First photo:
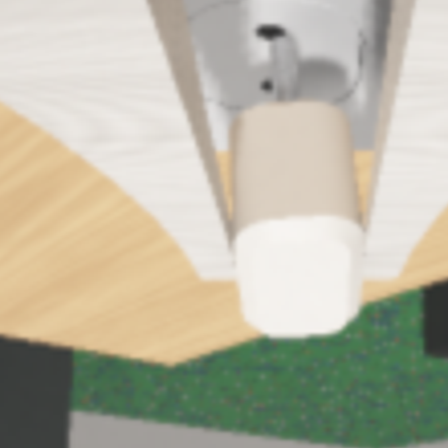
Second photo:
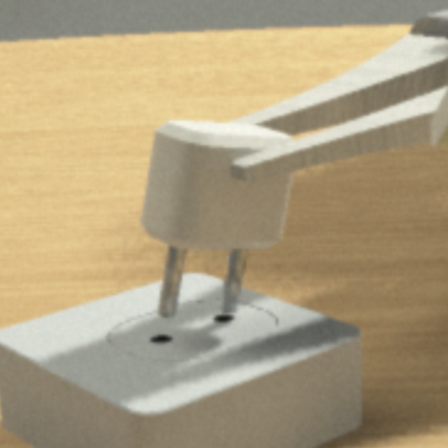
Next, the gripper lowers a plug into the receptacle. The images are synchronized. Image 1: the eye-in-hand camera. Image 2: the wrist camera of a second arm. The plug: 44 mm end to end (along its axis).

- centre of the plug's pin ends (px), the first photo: [283, 80]
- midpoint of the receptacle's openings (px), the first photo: [272, 60]
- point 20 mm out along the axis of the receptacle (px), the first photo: [270, 158]
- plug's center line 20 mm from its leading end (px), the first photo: [291, 168]
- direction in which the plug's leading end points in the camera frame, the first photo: [-0.08, -0.91, 0.41]
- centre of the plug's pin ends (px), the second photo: [197, 313]
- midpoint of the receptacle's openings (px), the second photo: [193, 328]
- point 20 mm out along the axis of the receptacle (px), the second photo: [188, 247]
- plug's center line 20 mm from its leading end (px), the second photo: [212, 231]
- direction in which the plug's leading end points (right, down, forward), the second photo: [-0.17, 0.96, 0.24]
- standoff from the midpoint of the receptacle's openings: 4 mm
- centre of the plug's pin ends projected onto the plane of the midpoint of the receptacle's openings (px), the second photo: [198, 330]
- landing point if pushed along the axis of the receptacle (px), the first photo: [283, 60]
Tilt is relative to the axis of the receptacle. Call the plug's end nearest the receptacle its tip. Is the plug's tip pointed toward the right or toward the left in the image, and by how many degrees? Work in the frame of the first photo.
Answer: Toward the left, 4°
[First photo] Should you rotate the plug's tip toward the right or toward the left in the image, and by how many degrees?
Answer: Toward the right, 4°
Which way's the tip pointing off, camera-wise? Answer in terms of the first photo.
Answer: Away from the camera.
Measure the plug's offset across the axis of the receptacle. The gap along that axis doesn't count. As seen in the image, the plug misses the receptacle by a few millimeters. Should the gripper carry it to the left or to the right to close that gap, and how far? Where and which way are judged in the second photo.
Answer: To the left, 1 mm
